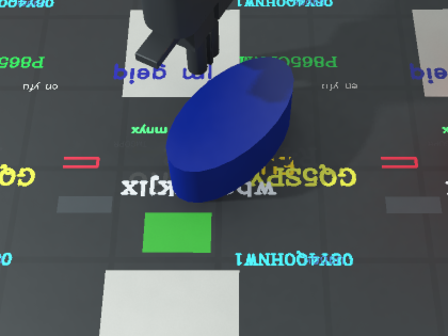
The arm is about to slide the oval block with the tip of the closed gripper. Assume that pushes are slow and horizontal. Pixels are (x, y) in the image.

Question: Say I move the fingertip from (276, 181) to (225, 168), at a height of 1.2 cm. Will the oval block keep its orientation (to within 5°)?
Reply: No

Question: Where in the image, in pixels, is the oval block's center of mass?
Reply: (231, 129)

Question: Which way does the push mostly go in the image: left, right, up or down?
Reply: left
